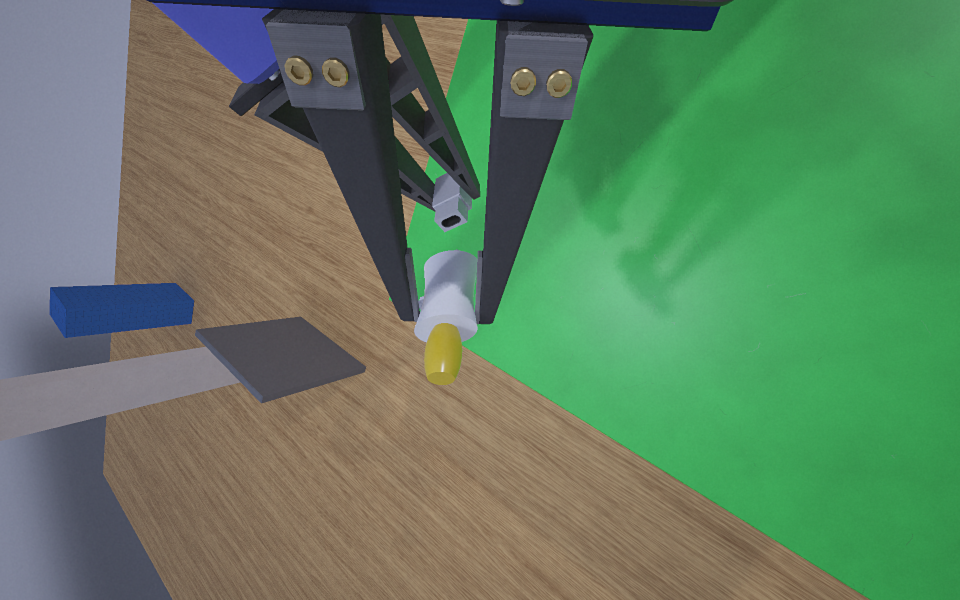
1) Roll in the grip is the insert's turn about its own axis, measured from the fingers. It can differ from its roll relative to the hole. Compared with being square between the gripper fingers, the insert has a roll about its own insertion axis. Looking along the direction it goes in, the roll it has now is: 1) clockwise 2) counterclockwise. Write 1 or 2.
2
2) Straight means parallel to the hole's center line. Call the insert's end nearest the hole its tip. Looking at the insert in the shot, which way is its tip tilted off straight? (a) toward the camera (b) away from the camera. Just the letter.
b
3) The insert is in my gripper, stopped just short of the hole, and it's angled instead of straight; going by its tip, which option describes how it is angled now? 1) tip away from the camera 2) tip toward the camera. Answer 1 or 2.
1
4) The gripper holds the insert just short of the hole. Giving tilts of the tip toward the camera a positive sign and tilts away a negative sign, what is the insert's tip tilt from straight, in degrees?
-4°
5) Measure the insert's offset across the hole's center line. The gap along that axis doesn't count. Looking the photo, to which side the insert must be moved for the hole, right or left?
Left
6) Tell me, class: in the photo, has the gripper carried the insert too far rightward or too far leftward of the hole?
It has carried it too far rightward.
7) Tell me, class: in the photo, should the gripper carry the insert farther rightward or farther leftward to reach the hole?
It should carry it farther leftward.
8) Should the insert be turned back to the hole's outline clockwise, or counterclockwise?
counterclockwise
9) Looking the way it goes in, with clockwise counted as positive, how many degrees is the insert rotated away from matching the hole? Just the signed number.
+11
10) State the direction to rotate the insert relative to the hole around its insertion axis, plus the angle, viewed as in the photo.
counterclockwise, 11°
